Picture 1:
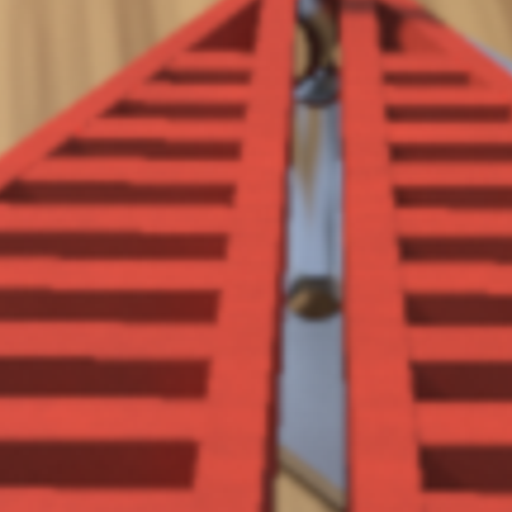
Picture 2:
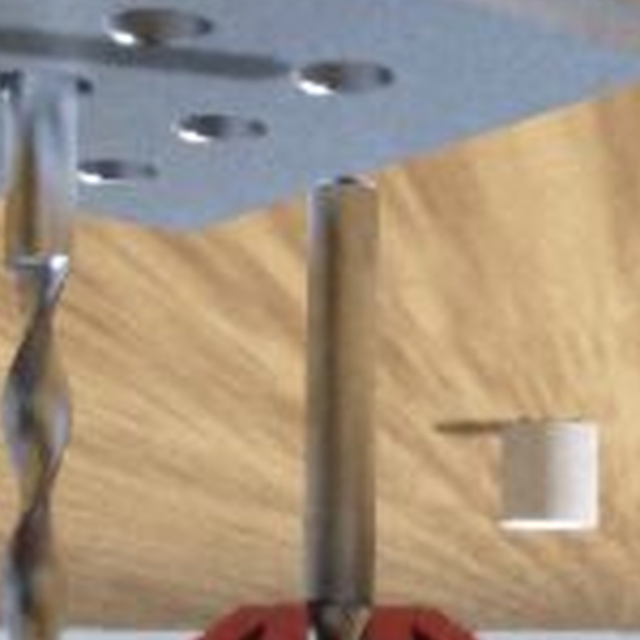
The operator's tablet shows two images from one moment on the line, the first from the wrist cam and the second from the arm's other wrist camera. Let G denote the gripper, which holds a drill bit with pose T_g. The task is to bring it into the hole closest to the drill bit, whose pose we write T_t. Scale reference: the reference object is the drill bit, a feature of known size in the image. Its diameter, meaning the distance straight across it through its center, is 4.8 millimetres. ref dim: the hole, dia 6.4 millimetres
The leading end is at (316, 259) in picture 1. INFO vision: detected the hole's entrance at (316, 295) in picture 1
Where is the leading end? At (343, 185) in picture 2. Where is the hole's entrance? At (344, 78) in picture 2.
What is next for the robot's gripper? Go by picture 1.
It's lined up and straight, so push it straight in.
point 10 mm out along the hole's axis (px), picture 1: (316, 243)
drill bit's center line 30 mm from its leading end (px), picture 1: (317, 71)
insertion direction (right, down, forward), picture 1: [-0.01, 0.69, 0.72]
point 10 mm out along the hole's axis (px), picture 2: (343, 227)
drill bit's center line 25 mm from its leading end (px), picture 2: (339, 560)
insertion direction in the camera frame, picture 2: [0.01, -1.00, 0.03]
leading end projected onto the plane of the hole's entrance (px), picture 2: (344, 78)
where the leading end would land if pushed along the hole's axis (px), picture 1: (316, 296)
